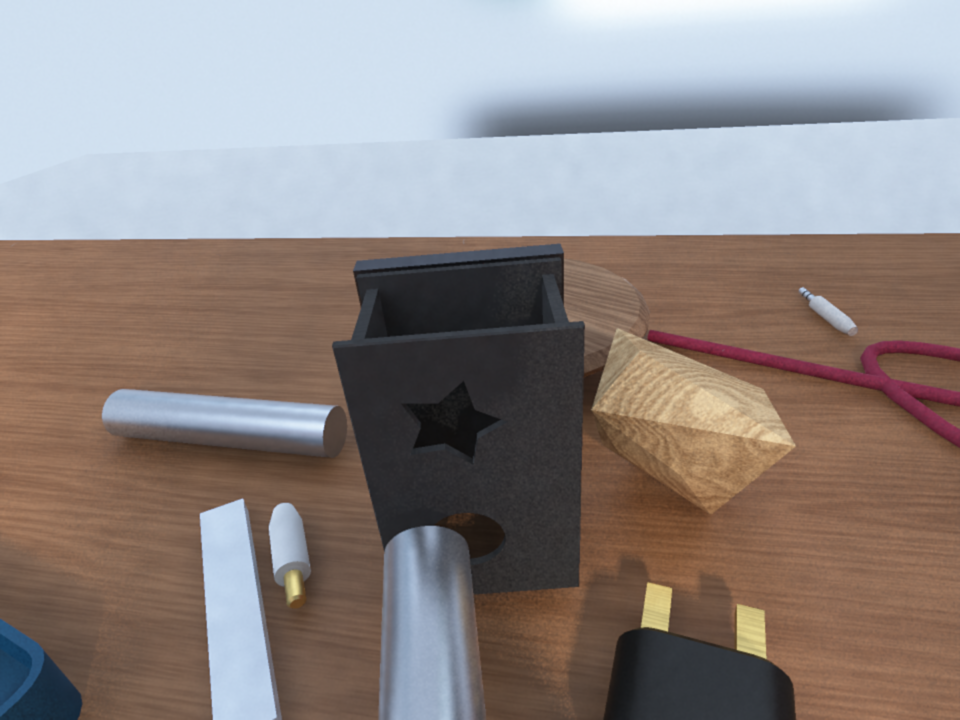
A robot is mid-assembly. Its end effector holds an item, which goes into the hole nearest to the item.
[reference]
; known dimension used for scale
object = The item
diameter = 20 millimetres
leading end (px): (426, 553)
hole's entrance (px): (466, 540)
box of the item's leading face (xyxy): [384, 526, 468, 578]
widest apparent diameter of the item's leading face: 84 px
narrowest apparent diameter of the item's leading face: 52 px
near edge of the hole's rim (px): (468, 512)
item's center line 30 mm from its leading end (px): (431, 683)
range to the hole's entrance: 15.9 cm
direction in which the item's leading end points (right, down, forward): [-0.10, -0.58, 0.81]
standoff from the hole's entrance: 11.0 mm
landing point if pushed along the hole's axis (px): (428, 517)
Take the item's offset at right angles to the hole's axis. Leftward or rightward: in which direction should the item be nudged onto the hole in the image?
Rightward
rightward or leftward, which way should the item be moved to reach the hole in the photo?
rightward
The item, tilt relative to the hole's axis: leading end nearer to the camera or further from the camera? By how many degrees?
nearer, 3°
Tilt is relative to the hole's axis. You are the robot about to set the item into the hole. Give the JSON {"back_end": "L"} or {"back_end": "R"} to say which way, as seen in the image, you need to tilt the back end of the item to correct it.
{"back_end": "L"}
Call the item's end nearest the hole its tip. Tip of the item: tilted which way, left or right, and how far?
5° to the left
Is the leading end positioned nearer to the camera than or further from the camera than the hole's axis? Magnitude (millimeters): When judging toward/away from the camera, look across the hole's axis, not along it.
nearer, 8.1 mm
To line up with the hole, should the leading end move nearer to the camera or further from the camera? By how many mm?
further, 8.1 mm
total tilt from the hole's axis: 5°
